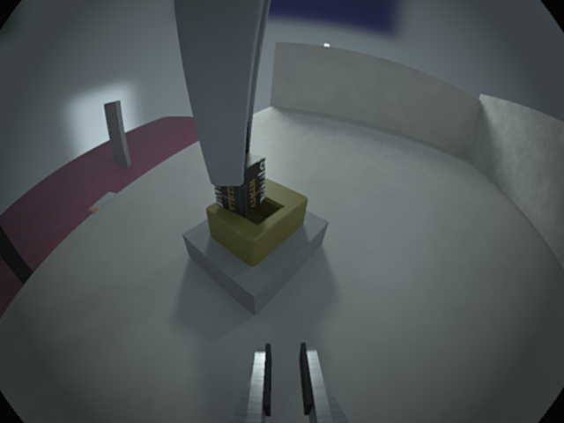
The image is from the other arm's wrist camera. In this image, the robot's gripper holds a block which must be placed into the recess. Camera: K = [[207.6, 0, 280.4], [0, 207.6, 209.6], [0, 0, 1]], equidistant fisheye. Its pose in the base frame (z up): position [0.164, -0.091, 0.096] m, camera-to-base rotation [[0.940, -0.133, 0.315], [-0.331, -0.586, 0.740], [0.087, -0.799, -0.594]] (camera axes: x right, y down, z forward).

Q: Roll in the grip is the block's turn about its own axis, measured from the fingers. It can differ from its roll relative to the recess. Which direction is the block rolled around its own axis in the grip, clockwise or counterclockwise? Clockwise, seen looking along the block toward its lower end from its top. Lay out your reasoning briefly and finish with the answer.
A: Across its lower end, its midline runs from [228, 197] to [254, 207]
Square in the fingers, that would run from [224, 202] to [257, 202]
So it's rolled about 31° clockwise
=> Clockwise
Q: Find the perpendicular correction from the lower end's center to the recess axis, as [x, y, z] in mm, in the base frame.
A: [9.7, -4.9, 0.0]
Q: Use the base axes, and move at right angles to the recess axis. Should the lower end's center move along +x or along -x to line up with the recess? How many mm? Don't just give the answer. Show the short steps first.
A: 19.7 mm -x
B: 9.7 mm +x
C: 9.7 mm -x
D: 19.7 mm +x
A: Move right ≈ 10.5 mm, along [0.98, -0.21, 0.00]
Move farther from the camera ≈ -2.8 mm, along [0.21, 0.98, 0.00]
x: 10.5 × 0.98 + -2.8 × 0.21 = 9.7 mm
=> B
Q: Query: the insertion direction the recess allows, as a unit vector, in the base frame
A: [0.00, 0.00, -1.00]
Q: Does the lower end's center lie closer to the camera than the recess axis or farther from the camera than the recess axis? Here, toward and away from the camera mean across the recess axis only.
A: Farther
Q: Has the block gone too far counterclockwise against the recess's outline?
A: Yes
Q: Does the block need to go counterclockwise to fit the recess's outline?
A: No
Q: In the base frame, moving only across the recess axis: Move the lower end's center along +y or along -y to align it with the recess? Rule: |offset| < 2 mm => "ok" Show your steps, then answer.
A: Move right ≈ 10.5 mm, along [0.98, -0.21, 0.00]
Move farther from the camera ≈ -2.8 mm, along [0.21, 0.98, 0.00]
y: 10.5 × -0.21 + -2.8 × 0.98 = -4.9 mm
=> -y
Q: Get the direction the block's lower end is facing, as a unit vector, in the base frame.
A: [0.04, 0.01, -1.00]
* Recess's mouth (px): [255, 206]
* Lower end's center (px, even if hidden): [241, 202]
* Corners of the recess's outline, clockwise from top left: [230, 206], [255, 192], [281, 206], [257, 223]
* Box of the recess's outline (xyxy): [230, 192, 281, 223]
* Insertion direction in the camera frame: [-0.09, 0.80, 0.59]
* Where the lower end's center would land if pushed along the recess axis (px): [241, 204]
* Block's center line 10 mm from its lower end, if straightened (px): [240, 190]
